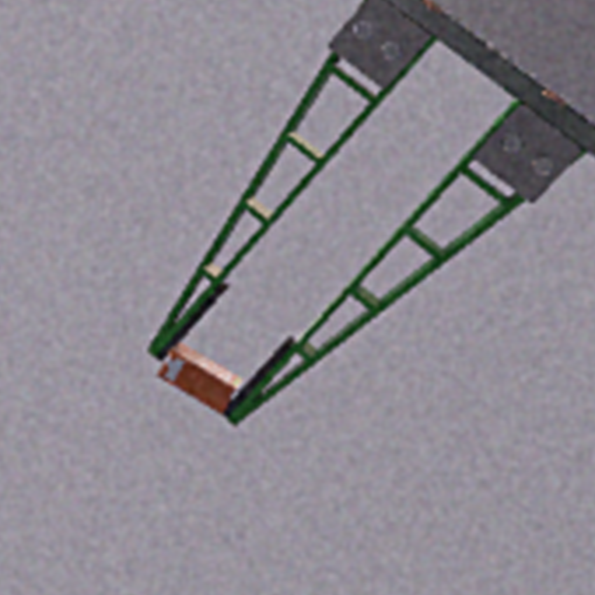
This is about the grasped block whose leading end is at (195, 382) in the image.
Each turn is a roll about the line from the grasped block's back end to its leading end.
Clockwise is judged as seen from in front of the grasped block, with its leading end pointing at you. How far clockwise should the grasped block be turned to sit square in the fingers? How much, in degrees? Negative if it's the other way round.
10
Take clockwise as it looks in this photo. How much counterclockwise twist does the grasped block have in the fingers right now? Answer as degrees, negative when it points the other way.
10
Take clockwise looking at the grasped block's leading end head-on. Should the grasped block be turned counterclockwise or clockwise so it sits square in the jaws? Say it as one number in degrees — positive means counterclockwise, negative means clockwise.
-10
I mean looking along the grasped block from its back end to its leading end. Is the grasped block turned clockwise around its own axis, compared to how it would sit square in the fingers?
Yes
